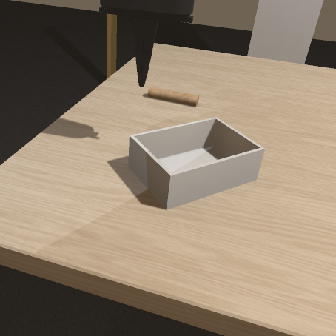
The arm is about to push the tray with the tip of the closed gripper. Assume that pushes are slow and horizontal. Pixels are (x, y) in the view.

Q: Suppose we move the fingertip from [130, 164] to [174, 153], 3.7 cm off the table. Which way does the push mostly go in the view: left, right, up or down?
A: right

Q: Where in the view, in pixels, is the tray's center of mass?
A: [193, 162]

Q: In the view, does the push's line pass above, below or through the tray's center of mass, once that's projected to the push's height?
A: Through it

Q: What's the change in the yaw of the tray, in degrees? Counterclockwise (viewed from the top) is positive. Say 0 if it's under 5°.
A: 0
